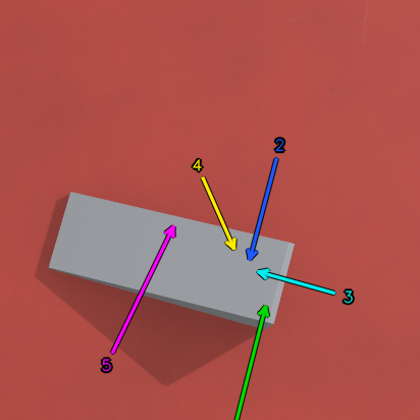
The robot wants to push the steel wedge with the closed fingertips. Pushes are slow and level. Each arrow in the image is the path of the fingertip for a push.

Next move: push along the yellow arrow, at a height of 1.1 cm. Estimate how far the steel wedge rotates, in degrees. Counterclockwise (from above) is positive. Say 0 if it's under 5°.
-18
